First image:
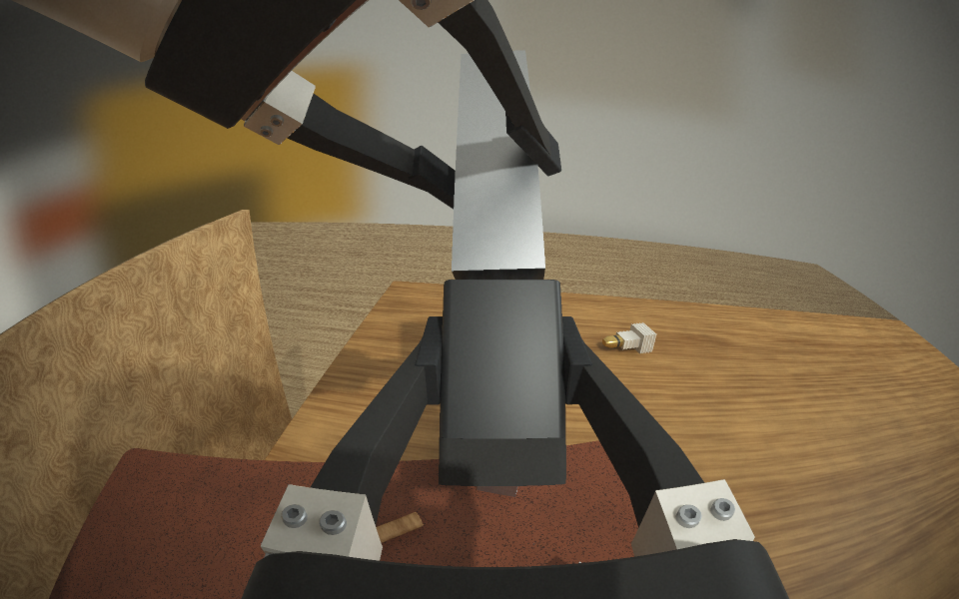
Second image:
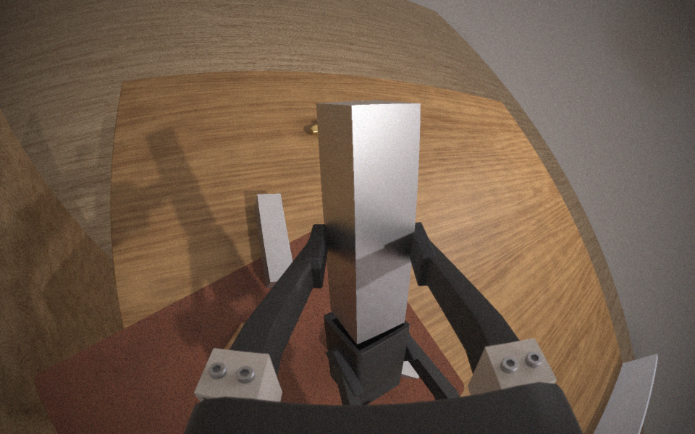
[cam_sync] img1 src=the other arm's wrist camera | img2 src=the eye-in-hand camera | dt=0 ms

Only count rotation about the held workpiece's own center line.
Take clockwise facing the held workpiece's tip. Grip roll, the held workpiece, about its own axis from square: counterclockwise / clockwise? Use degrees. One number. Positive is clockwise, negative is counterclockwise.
30
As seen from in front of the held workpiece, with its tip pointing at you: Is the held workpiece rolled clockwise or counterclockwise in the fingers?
clockwise
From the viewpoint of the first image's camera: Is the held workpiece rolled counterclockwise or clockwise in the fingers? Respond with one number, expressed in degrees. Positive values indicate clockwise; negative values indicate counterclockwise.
30
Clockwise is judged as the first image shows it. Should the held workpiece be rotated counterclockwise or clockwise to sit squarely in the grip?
counterclockwise
